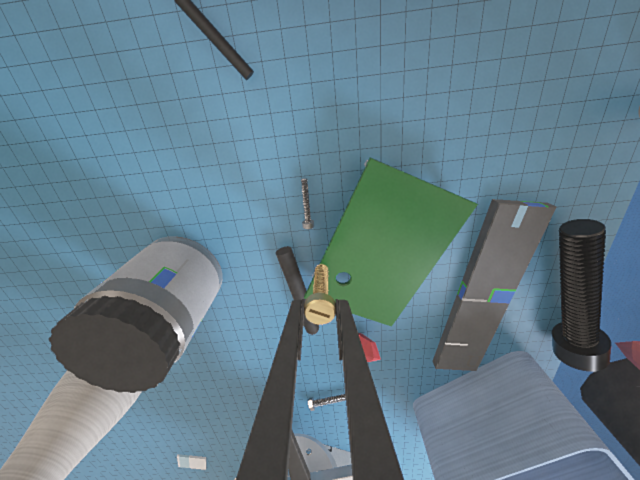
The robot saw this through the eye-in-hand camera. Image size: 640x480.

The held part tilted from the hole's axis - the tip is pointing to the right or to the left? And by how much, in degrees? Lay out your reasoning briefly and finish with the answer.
Tip at (321, 269)
30 mm back along its center line: (320, 303)
If it were straight, that would be at (321, 303)
The difference has a component of 0.9 px to the left
At about 2.02 px/mm, that's 0.9 / 2.02 = 0.4 mm
Its rear end leans asin(0.4 / 30) = 1° that way, so its tip points to the right
Answer: right, 1 degree

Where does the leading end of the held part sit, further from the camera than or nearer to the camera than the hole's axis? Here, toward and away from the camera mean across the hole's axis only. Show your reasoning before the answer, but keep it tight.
Tip at (321, 269), hole at (343, 279)
Gap along the axis ≈ 2.9 mm
Pushed straight in, it lands at (321, 267)
Its miss has a component of 13.1 px nearer to the camera
Scale that way ≈ 1.37 px/mm
Offset = 13.1 / 1.37 = 9.6 mm
Answer: nearer

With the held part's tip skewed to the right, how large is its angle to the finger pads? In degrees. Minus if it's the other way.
2

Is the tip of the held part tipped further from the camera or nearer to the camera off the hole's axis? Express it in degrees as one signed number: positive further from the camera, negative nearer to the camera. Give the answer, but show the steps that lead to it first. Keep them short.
Tip at (321, 269)
30 mm back along its center line: (320, 303)
If it were straight, that would be at (321, 303)
The difference has a component of 0.0 px further from the camera
At about 1.59 px/mm, that's 0.0 / 1.59 = 0.0 mm
Its rear end leans asin(0.0 / 30) = 0° that way
Answer: 0

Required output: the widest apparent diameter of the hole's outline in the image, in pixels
15 px

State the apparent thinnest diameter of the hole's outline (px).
12 px

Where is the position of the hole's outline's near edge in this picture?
(343, 272)

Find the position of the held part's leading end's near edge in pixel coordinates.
(321, 264)

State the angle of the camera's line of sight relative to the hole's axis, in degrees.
35 degrees

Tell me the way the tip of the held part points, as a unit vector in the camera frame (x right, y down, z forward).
[0.03, -0.45, 0.89]

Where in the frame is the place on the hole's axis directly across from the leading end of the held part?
(343, 281)
